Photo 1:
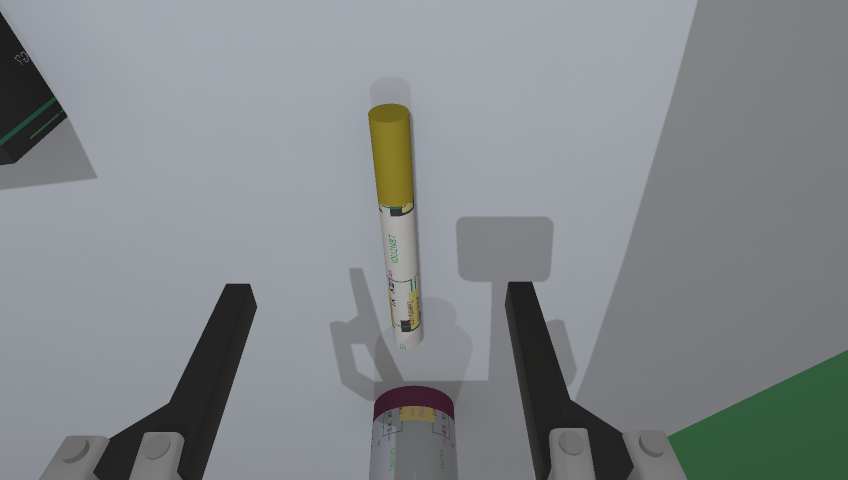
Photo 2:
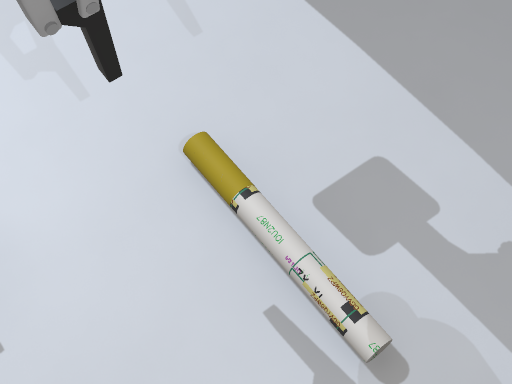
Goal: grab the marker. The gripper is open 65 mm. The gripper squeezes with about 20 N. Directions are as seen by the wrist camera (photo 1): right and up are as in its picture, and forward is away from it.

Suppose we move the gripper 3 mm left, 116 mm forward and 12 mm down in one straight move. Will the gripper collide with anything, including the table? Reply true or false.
false

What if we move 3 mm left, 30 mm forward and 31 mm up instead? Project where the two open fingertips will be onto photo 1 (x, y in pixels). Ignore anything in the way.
(274, 188) and (480, 187)
